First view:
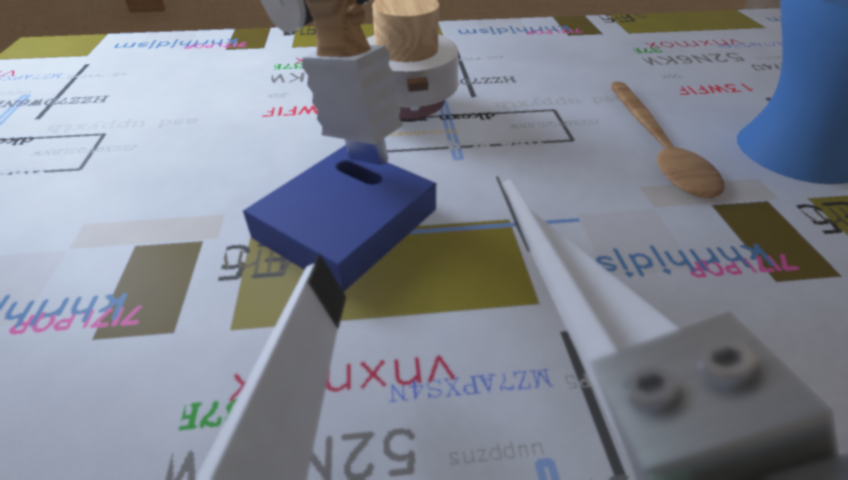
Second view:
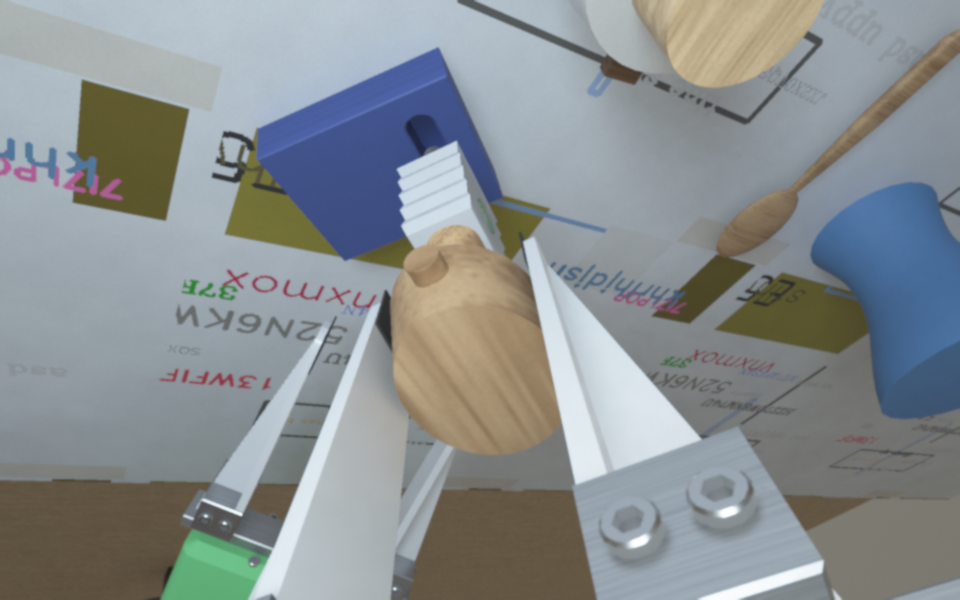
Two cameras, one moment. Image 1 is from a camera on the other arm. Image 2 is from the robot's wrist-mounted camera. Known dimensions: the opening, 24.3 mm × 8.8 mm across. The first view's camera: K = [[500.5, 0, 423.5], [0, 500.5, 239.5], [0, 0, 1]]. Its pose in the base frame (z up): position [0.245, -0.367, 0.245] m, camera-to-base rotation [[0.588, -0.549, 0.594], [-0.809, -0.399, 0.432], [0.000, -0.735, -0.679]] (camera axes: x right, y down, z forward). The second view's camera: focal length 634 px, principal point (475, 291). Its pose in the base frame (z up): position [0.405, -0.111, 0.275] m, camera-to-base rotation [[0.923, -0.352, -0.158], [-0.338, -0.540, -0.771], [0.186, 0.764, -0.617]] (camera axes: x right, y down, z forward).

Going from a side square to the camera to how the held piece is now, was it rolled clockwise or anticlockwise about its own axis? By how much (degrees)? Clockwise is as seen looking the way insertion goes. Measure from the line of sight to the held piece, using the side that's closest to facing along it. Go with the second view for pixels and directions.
anticlockwise, 15°
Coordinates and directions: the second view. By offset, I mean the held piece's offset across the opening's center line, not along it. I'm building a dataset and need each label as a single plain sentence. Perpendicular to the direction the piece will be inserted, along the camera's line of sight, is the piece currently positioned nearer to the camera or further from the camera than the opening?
It is positioned further from the camera.
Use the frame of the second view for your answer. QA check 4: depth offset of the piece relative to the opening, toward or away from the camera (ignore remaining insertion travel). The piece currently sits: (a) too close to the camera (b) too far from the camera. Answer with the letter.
b
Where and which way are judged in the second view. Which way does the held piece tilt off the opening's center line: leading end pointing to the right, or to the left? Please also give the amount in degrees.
right, 1°
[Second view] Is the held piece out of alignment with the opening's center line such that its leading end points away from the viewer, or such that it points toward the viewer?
away
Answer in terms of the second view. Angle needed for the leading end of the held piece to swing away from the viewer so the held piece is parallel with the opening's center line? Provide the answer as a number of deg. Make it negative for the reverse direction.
-11
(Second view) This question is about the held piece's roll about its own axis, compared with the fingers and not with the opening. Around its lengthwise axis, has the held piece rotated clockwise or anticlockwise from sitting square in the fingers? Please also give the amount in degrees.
0°
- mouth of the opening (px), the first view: (359, 171)
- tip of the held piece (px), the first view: (368, 159)
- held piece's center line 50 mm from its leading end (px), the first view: (340, 39)
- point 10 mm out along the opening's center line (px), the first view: (357, 152)
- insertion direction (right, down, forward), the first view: [0.00, 0.73, 0.68]
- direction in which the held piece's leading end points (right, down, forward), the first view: [0.15, 0.81, 0.57]
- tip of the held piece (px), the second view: (444, 173)
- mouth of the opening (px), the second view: (431, 147)
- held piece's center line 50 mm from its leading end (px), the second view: (463, 272)
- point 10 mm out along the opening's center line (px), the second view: (435, 167)
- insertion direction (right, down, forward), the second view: [-0.19, -0.76, 0.62]
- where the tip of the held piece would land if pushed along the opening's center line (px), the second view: (440, 157)
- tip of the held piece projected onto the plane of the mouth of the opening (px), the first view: (370, 174)
